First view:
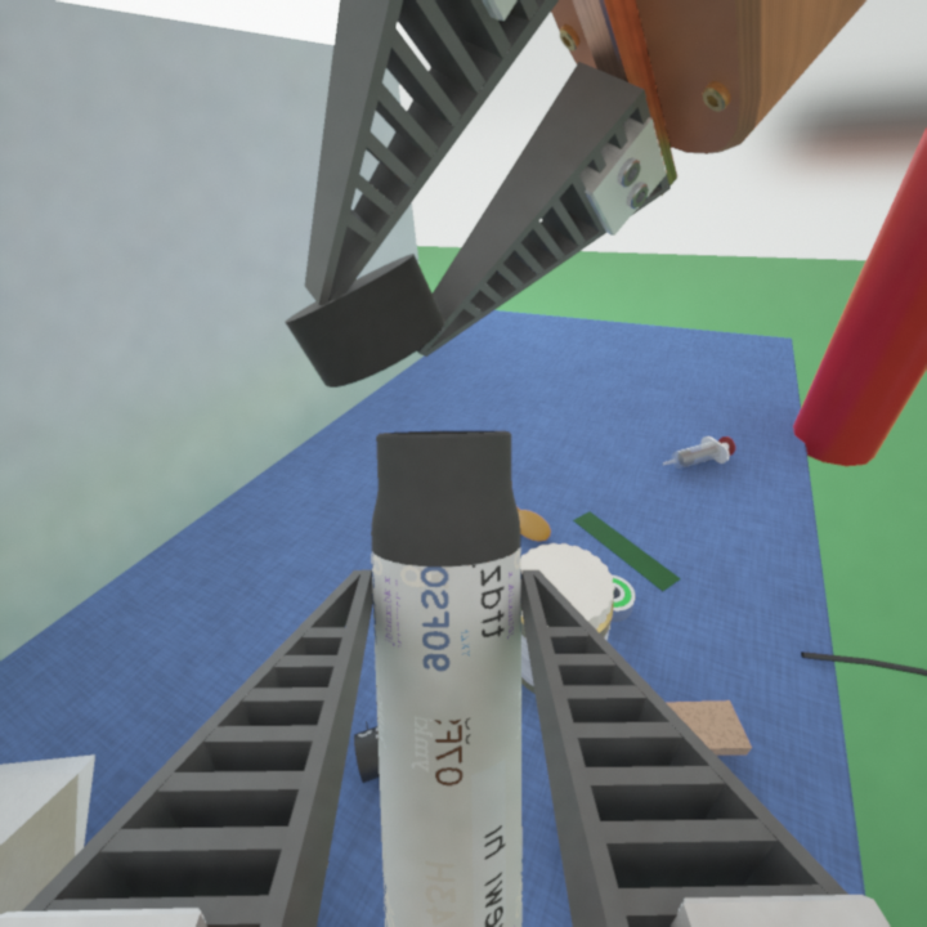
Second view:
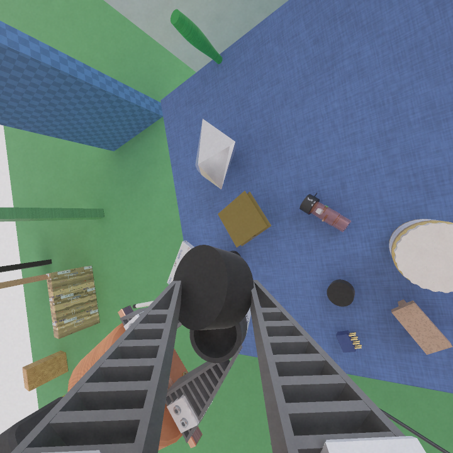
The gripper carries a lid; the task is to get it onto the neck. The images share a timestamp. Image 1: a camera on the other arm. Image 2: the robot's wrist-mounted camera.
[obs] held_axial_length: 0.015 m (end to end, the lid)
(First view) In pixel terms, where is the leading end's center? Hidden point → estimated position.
[384, 352]

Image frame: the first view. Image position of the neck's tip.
[444, 432]

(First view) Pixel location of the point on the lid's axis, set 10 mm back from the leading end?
[361, 309]

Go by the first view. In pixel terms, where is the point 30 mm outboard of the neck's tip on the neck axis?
[440, 265]

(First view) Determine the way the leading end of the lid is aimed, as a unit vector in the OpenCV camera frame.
[0.41, 0.78, 0.47]

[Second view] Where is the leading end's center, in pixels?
[223, 288]

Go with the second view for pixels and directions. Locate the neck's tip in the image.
[214, 333]

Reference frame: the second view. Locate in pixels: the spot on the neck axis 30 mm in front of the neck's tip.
[197, 354]

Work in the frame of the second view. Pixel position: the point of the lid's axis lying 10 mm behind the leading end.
[206, 286]

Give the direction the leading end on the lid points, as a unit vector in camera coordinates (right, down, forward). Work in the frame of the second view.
[0.67, 0.27, 0.70]

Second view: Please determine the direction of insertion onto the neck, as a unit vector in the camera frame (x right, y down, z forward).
[0.15, 0.23, 0.96]

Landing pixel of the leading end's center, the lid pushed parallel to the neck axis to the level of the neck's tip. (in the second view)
[229, 287]

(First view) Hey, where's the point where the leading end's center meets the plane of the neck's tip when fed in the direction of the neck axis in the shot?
[387, 431]

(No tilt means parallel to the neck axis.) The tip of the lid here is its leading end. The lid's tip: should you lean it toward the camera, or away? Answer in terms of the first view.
toward

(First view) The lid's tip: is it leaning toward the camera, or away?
away

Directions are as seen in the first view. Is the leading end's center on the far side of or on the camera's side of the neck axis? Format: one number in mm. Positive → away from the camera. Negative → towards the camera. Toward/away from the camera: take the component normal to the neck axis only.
+19

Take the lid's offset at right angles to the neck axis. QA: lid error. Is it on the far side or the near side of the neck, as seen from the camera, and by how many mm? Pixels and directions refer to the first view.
Far side, 19 mm

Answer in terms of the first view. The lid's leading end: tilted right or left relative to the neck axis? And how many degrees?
Right, 25.8°

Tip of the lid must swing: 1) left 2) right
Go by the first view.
1

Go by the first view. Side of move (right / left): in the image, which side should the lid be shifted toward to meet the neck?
Right

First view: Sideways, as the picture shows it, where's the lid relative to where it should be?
Too far left

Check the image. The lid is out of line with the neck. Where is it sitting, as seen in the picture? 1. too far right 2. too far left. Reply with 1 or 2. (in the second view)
1

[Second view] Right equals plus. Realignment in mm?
-7 mm
